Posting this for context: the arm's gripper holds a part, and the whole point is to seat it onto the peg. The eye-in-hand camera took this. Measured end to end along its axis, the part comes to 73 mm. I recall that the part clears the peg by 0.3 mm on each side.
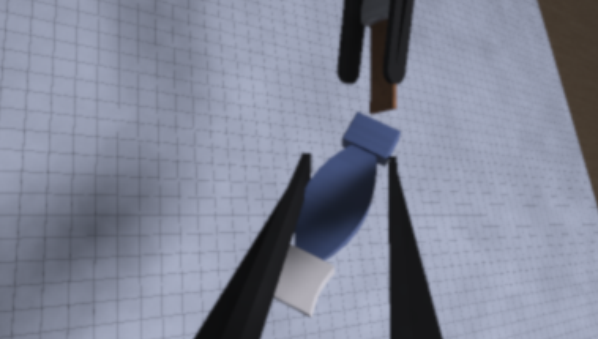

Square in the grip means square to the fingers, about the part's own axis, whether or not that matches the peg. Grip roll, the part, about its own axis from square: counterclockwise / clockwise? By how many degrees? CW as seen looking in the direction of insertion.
Clockwise, 3 degrees

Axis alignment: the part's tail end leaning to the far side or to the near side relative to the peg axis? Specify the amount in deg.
Near side, 13 degrees

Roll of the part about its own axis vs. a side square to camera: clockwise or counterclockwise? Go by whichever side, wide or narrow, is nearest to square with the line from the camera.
Counterclockwise

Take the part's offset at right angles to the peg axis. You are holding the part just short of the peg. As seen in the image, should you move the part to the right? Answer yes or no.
Yes

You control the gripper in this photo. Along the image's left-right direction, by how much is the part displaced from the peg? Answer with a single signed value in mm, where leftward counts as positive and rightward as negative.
+1.8 mm

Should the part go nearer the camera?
No

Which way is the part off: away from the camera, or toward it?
toward

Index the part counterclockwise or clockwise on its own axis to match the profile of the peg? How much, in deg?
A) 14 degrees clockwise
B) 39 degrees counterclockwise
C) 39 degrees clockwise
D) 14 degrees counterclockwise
B

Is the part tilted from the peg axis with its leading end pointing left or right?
Right

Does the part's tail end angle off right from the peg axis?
No
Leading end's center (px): (378, 125)
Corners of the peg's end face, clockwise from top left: (369, 113), (393, 107), (396, 109), (372, 114)
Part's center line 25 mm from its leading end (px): (348, 180)
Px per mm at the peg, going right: 2.5
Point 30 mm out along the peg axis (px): (382, 186)
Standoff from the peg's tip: 7.1 mm
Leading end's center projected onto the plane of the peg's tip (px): (378, 108)
